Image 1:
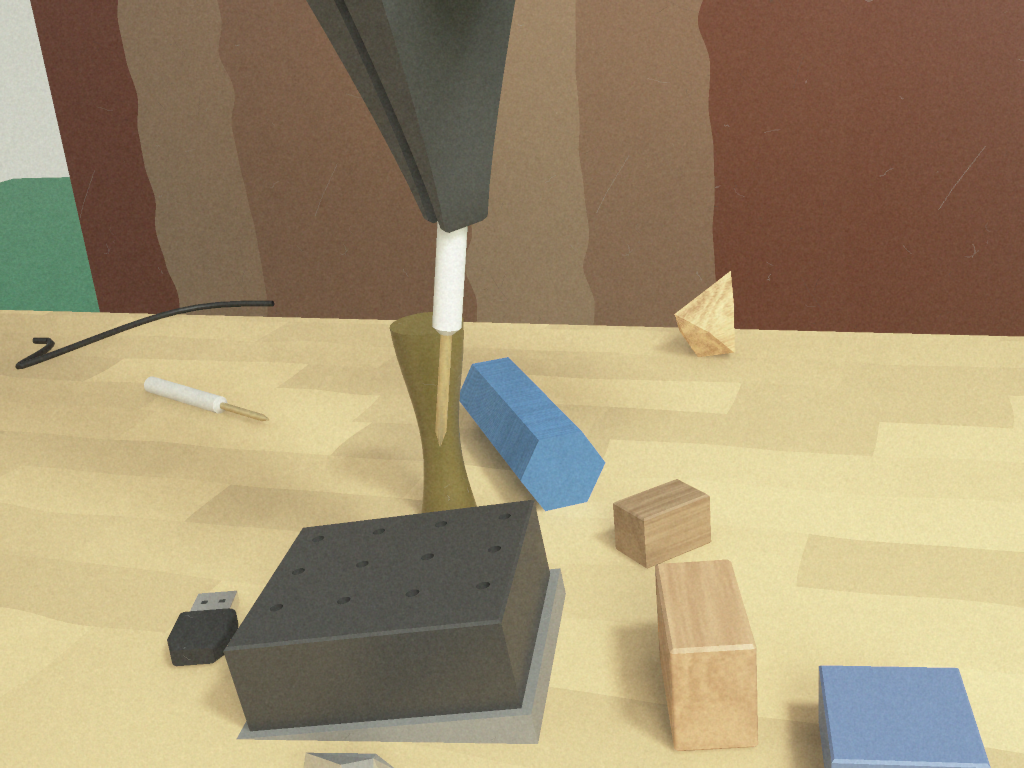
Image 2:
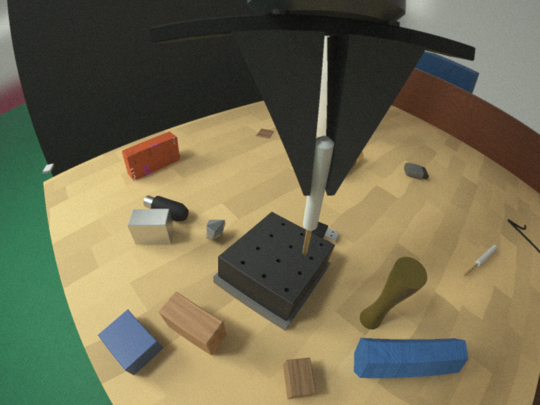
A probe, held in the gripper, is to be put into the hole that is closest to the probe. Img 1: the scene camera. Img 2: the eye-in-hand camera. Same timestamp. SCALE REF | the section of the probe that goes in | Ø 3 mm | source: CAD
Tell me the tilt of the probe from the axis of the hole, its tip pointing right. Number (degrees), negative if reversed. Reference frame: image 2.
3.5
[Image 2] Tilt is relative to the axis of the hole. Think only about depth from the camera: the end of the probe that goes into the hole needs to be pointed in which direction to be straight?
Toward the camera
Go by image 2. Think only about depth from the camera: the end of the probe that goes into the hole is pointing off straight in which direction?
Away from the camera
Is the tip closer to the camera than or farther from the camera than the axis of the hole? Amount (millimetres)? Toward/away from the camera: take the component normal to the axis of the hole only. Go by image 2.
4.9 mm closer
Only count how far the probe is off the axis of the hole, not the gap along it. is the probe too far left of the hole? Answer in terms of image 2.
yes
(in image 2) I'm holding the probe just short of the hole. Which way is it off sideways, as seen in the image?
Left.
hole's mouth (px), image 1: (441, 524)
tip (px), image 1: (440, 445)
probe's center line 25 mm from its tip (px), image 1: (444, 359)
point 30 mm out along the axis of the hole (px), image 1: (416, 426)
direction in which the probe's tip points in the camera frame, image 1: [-0.07, 0.93, 0.37]
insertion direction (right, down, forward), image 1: [0.20, 0.92, 0.33]
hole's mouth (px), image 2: (300, 273)
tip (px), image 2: (304, 255)
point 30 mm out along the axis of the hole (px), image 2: (310, 244)
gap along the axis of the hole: 23.4 mm
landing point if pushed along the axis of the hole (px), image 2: (296, 277)
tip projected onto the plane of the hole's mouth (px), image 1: (458, 522)
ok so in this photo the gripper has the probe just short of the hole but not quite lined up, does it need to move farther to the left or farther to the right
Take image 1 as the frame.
farther to the left
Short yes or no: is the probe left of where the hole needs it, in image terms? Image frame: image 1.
No
